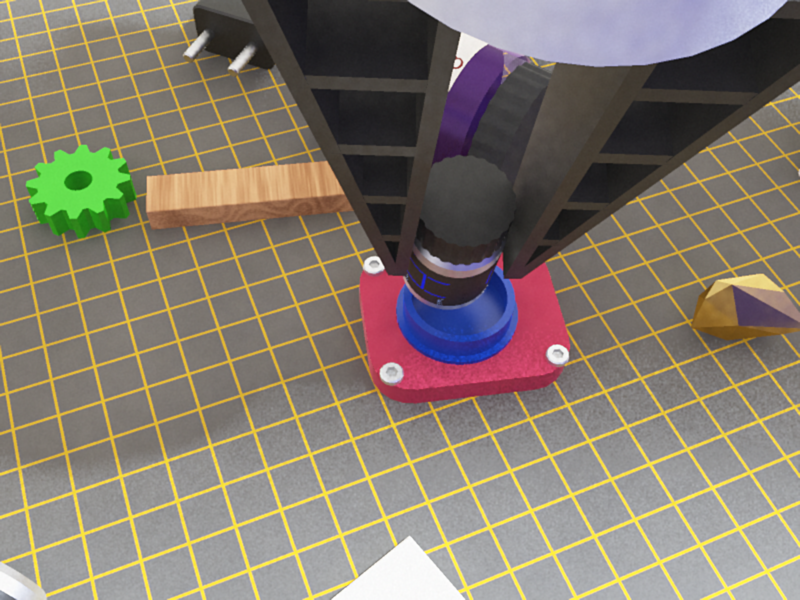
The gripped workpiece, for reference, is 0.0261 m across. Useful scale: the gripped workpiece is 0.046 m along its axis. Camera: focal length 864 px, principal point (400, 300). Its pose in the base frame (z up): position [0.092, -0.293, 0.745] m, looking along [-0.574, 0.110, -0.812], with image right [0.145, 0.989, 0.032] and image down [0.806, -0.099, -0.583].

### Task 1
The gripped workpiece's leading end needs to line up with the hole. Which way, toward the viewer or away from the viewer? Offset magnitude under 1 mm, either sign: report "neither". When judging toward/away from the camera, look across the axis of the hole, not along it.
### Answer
Toward

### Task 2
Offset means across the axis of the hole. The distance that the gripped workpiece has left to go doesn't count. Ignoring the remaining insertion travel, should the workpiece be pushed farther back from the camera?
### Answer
No.

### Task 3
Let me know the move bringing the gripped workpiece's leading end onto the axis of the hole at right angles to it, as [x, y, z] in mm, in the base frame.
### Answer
[4.9, 3.8, 0.0]

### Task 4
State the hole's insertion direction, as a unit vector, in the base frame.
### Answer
[0.00, 0.00, -1.00]

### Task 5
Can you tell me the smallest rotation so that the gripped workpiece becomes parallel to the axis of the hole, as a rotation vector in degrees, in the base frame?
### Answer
[-1, -16, 0]

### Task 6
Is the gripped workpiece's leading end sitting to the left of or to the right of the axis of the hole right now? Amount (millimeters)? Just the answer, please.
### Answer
Left, 5 mm

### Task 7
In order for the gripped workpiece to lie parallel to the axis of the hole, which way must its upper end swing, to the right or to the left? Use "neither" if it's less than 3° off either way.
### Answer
Left

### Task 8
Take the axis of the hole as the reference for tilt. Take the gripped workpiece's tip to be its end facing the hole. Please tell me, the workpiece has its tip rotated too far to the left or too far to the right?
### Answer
Too far to the left.

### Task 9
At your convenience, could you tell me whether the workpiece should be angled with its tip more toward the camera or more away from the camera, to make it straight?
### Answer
Toward

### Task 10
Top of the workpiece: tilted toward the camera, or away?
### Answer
Toward

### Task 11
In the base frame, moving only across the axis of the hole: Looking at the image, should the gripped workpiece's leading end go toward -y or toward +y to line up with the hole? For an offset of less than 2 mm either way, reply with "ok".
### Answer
+y

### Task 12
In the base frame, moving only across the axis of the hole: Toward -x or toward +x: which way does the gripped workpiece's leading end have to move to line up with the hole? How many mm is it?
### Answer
+x, 5 mm

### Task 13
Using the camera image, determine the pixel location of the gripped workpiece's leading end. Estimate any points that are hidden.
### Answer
(445, 269)

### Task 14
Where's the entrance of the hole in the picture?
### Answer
(459, 295)

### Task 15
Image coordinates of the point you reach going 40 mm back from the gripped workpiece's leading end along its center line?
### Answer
(462, 211)

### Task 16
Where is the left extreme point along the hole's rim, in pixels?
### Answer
(411, 288)

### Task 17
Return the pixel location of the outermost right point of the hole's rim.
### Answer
(507, 301)

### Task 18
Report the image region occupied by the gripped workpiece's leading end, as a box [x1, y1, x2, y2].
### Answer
[408, 235, 482, 305]

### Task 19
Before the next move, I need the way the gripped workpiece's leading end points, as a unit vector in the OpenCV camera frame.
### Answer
[-0.06, 0.33, 0.94]

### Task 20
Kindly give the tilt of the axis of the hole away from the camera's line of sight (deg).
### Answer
36°

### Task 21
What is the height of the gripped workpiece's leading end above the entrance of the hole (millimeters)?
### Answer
7 mm

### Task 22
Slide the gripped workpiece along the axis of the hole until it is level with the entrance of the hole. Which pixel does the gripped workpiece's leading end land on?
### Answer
(443, 283)

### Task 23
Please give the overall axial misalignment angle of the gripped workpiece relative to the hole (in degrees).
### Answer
16°
